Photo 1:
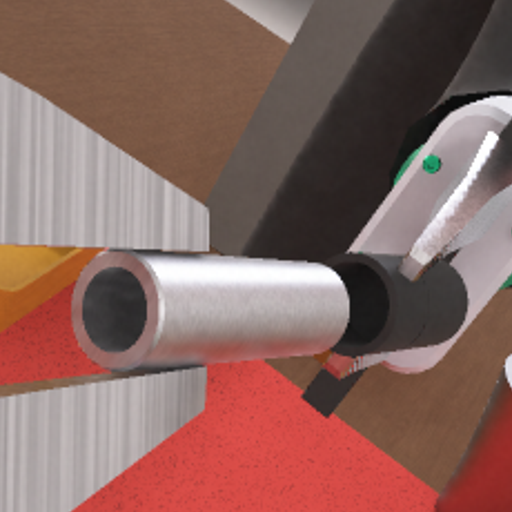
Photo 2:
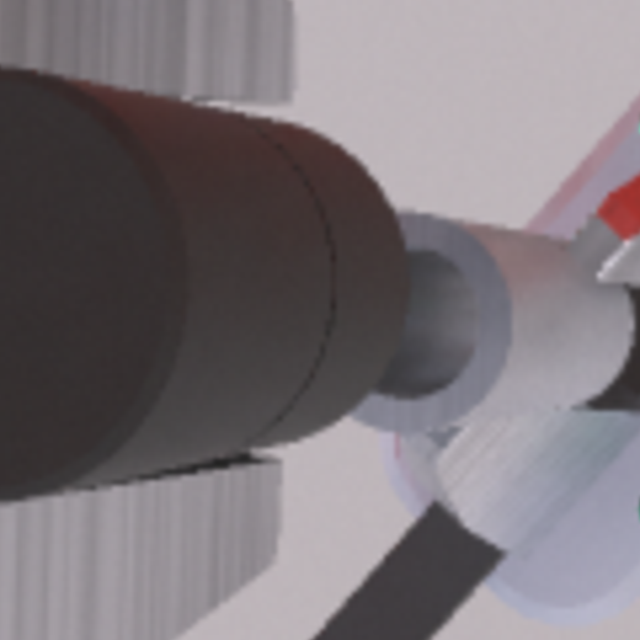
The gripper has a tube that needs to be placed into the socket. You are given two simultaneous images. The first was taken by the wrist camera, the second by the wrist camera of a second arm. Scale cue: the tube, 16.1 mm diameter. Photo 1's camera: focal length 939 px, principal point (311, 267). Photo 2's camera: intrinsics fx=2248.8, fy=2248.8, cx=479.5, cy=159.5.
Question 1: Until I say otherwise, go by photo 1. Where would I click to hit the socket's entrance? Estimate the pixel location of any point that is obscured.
(350, 304)

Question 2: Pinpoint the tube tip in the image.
(309, 308)

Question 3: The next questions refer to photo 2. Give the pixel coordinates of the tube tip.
(405, 322)

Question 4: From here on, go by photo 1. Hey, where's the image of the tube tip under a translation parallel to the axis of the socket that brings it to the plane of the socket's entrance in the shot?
(370, 305)

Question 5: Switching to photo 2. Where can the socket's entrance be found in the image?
(251, 282)

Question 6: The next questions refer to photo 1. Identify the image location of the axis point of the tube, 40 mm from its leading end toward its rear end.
(160, 309)

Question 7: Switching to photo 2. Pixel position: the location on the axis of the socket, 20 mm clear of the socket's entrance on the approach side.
(348, 282)

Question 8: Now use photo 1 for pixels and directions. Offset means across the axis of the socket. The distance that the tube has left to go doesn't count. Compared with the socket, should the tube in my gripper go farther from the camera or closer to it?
It should go farther from the camera.

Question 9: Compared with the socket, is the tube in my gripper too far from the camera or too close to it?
It's too close to the camera.

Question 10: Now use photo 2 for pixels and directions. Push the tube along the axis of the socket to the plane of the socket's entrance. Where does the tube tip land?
(301, 328)

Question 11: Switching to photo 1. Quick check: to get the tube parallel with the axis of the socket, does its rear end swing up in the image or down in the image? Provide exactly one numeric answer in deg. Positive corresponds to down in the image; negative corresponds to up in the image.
1

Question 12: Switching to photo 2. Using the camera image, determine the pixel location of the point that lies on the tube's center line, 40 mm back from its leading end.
(527, 322)

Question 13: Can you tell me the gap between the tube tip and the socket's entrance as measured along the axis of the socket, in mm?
23.0 mm
